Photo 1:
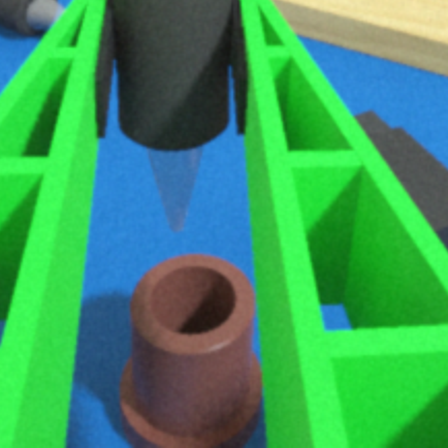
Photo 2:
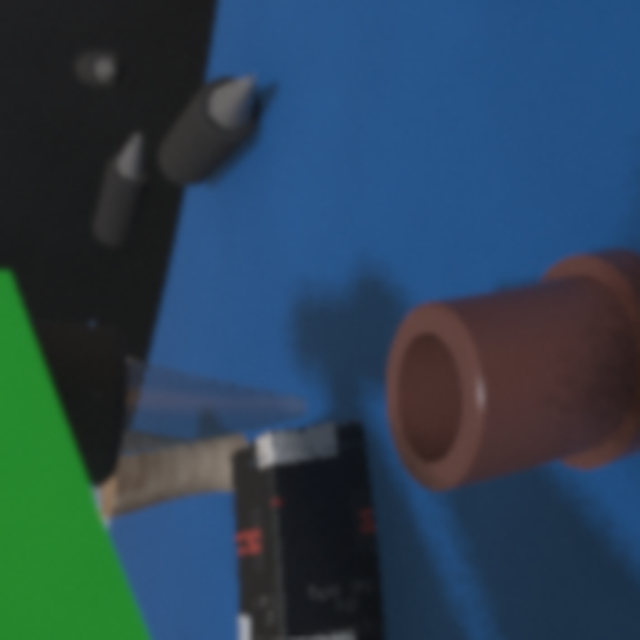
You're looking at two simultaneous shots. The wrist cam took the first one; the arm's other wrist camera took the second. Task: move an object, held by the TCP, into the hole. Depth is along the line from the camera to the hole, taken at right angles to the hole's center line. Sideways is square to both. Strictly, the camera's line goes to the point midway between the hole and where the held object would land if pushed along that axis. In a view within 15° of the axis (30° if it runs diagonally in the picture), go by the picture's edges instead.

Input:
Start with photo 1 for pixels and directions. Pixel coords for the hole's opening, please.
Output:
(193, 298)

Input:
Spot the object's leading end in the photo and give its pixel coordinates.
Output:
(176, 227)

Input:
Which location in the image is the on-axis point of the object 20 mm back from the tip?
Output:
(174, 108)

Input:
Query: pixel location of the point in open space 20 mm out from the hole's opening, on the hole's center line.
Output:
(194, 195)

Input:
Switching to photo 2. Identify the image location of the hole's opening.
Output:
(427, 397)

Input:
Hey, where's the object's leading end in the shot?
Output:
(303, 406)

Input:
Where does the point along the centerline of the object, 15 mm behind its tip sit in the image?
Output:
(144, 408)

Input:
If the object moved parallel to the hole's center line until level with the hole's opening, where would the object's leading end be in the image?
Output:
(408, 391)

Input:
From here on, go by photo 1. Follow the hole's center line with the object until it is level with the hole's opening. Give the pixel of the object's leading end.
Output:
(176, 283)

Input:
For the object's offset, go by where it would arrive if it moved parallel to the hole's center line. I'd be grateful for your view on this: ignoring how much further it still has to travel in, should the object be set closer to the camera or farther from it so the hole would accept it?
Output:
closer

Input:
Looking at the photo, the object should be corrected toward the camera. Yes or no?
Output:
Yes

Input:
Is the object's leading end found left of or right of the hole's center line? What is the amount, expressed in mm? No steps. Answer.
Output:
left, 2.6 mm

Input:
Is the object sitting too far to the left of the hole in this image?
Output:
Yes

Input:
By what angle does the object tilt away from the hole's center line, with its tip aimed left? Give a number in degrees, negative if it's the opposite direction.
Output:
-1

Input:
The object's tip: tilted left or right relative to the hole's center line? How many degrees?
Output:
right, 1 degree

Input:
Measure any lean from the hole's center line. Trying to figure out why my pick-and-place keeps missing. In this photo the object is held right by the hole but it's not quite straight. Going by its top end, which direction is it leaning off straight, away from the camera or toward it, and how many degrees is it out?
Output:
Away from the camera, 6°
